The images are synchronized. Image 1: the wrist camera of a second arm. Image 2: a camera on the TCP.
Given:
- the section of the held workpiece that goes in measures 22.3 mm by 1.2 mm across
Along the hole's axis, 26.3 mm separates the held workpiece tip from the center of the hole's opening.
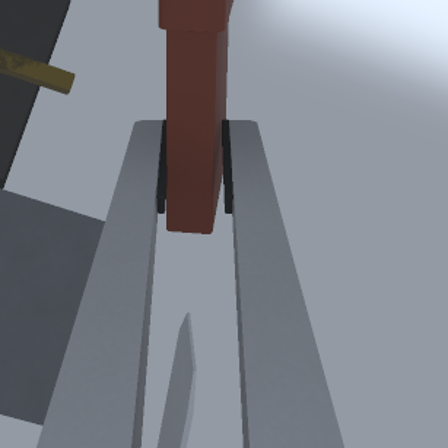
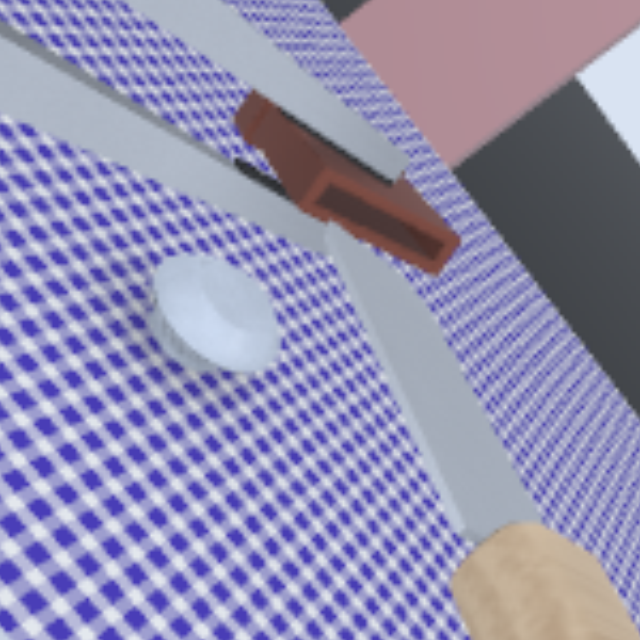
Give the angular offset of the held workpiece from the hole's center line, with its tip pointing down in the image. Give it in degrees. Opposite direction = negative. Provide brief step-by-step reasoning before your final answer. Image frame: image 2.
Tip at (365, 248)
50 mm back along its center line: (472, 462)
If it were straight, that would be at (479, 406)
The difference has a component of 55.5 px down in the image
At about 6.51 px/mm, that's 55.5 / 6.51 = 8.5 mm
Its tail end leans asin(8.5 / 50) = 10° that way, so its tip points up in the image
Answer: -10
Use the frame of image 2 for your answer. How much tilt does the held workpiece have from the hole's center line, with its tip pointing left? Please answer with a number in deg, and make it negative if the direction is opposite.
-2
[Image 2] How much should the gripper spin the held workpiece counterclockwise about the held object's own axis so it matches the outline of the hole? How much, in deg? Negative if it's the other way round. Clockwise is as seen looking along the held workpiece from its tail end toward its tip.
+12
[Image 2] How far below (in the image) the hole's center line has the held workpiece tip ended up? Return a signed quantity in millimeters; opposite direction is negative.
-9.3
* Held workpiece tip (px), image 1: (191, 340)
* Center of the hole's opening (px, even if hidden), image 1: (197, 196)
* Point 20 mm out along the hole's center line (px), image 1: (196, 277)
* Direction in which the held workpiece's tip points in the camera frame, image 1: [0.15, -0.90, -0.41]
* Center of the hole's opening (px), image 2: (384, 225)
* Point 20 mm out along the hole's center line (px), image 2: (418, 269)
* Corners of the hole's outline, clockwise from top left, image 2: (330, 185), (446, 245), (434, 263), (316, 204)
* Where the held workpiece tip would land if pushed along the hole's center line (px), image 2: (324, 191)
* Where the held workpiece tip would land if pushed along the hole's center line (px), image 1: (193, 228)
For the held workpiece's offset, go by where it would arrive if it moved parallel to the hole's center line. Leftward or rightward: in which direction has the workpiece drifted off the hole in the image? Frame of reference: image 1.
Leftward
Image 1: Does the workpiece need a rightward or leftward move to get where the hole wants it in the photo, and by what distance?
Rightward, 0.8 mm
